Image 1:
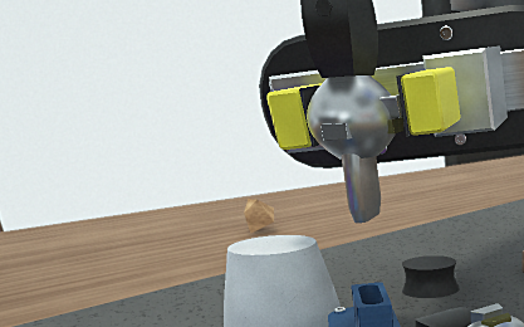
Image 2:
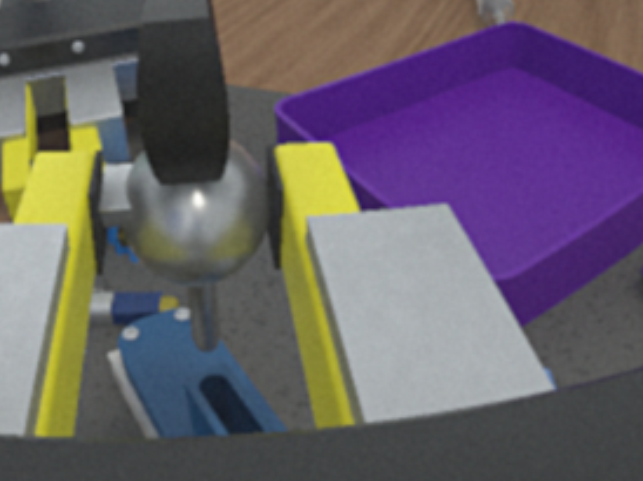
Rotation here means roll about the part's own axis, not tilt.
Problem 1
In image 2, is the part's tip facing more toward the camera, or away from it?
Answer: Away
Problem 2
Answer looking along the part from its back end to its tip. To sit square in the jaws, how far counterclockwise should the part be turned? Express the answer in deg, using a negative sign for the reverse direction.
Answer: -0.1
